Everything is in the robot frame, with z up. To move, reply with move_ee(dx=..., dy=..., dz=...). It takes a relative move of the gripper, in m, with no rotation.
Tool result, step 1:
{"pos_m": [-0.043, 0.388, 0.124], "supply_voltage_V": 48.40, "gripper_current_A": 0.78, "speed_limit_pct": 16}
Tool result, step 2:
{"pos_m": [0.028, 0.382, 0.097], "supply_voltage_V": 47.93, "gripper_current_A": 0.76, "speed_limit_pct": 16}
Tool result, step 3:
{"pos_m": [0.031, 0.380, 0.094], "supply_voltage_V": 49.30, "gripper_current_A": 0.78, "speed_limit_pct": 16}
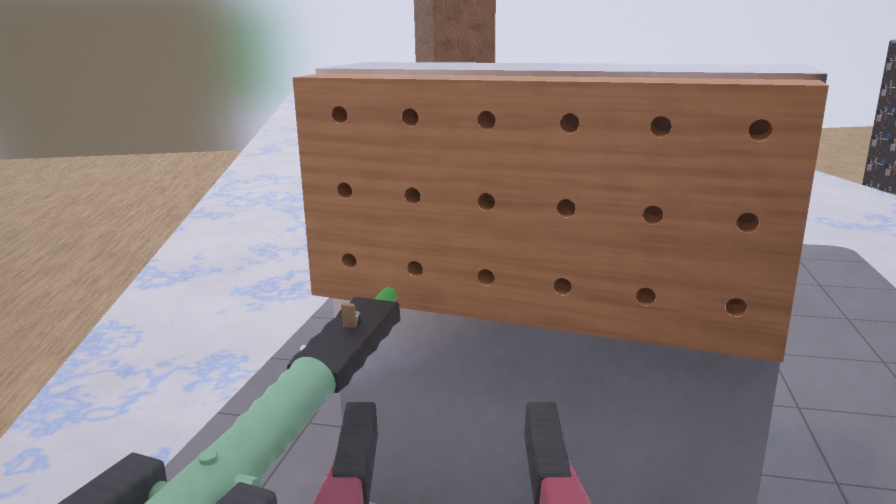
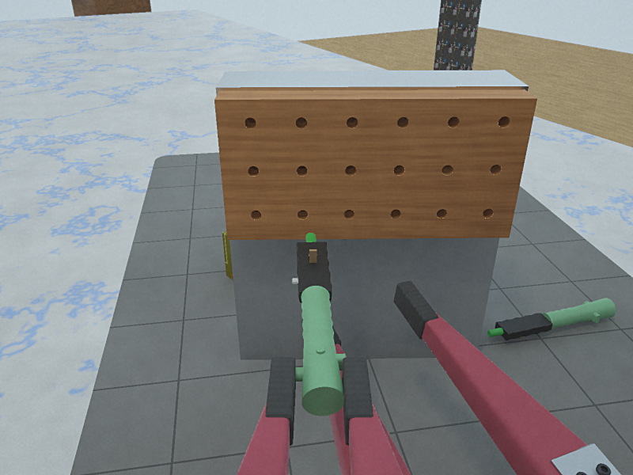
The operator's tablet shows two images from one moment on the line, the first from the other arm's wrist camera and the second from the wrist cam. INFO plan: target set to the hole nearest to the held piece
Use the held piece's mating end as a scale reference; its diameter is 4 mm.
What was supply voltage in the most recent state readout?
49.30 V
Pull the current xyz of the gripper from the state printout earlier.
[0.031, 0.380, 0.094]
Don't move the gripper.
move_ee(dx=0.000, dy=0.000, dz=0.000)
